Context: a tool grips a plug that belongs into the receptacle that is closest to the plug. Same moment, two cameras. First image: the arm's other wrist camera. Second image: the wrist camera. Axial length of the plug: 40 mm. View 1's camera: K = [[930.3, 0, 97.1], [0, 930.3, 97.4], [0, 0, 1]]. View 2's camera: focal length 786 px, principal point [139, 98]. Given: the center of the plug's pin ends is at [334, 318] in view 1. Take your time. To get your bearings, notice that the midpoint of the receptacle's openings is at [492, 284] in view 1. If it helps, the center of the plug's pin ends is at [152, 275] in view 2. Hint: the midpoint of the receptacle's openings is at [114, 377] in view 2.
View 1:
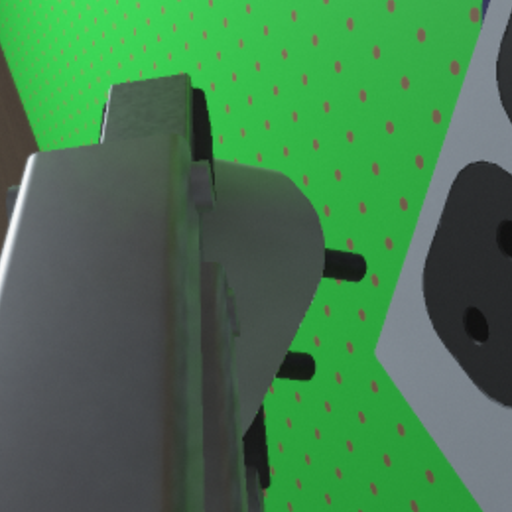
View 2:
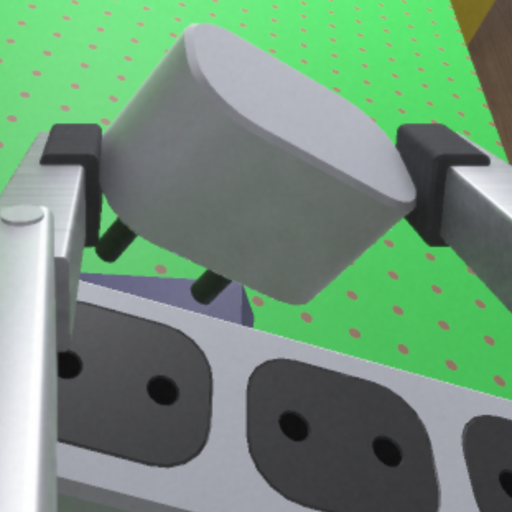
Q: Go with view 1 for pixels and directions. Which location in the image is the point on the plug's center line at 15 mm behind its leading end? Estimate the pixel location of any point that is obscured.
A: [251, 307]
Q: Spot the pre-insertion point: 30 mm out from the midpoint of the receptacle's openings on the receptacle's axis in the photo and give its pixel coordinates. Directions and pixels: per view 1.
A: [329, 314]
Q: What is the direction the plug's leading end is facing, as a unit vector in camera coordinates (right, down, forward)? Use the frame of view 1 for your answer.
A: [0.91, 0.20, 0.36]
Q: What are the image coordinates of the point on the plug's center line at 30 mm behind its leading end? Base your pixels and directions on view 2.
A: [264, 155]
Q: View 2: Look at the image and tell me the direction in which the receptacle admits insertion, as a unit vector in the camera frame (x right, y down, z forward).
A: [-0.27, 0.78, 0.56]
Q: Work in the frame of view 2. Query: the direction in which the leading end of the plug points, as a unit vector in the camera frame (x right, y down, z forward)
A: [-0.55, 0.70, 0.46]
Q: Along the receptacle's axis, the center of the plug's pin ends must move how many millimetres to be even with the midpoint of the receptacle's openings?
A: 29 mm
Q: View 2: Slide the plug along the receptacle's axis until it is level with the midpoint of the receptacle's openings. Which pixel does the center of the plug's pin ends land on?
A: [109, 377]
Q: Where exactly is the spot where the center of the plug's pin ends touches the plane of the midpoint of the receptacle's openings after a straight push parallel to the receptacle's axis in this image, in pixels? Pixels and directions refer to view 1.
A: [491, 289]
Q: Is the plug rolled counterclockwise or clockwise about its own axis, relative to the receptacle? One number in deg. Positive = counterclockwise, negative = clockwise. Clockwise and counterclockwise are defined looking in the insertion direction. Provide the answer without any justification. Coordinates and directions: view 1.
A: 7
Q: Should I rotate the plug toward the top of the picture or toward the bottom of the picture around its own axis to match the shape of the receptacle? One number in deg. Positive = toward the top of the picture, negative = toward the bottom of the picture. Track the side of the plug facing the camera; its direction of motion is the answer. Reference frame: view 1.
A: -7
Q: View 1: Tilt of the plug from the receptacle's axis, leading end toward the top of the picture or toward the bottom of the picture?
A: down
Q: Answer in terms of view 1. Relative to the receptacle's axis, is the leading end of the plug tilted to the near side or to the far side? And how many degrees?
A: far side, 11°
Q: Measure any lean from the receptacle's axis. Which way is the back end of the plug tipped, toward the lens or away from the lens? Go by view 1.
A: Toward the lens
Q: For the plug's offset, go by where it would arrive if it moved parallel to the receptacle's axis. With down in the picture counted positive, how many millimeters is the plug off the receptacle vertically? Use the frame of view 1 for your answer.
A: 1 mm
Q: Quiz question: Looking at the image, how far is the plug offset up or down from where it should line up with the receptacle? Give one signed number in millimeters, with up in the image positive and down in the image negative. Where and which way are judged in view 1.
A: -1 mm
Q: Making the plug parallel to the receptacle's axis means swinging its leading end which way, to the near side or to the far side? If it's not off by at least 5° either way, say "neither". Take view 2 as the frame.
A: far side
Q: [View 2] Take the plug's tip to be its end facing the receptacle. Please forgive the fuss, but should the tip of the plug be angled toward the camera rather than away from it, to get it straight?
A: No
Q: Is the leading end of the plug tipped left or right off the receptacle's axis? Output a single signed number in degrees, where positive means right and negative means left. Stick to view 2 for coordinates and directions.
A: -16
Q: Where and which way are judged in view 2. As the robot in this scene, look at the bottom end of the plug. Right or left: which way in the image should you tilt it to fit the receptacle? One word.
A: right
